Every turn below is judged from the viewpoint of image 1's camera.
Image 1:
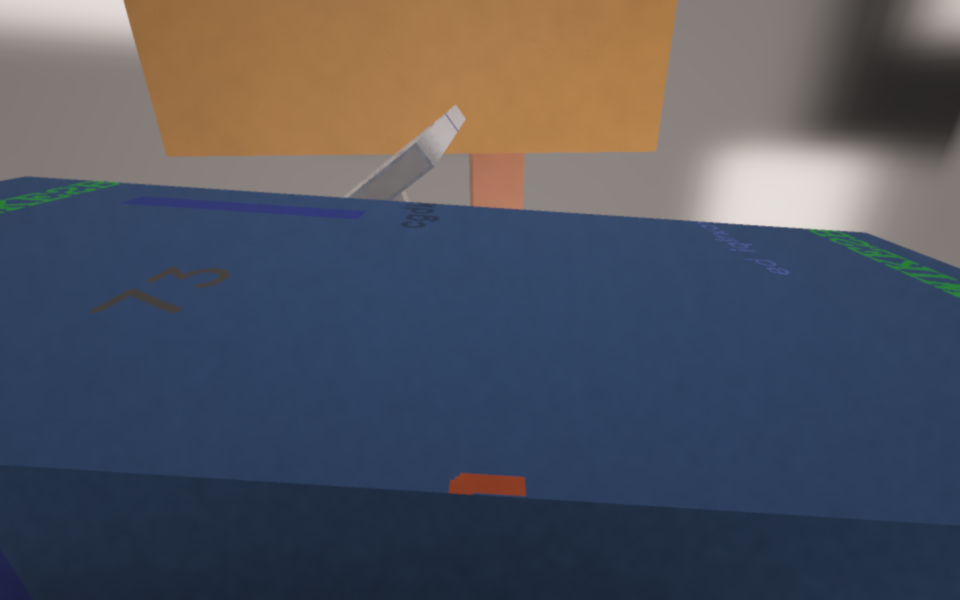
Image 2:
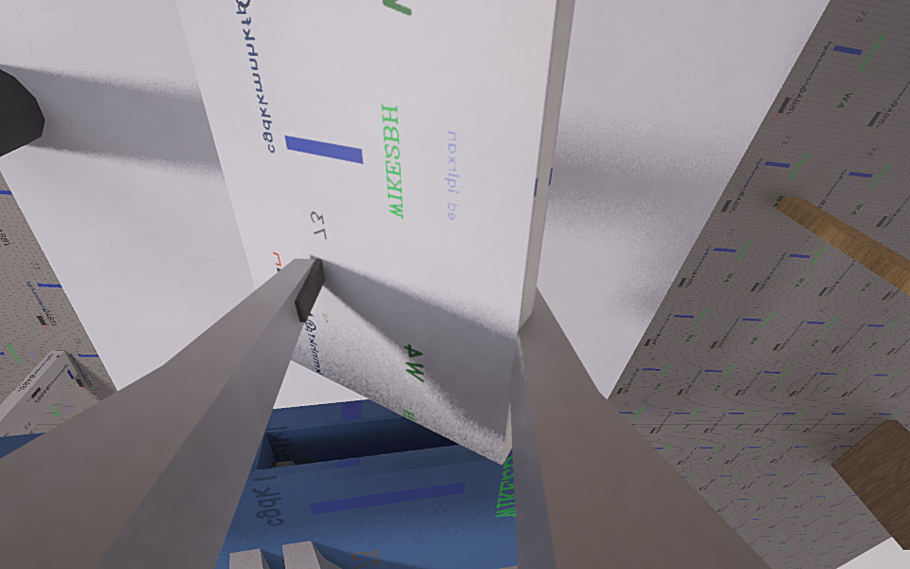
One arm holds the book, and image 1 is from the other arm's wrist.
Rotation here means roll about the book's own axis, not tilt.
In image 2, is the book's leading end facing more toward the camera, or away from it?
Away
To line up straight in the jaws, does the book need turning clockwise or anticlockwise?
Clockwise
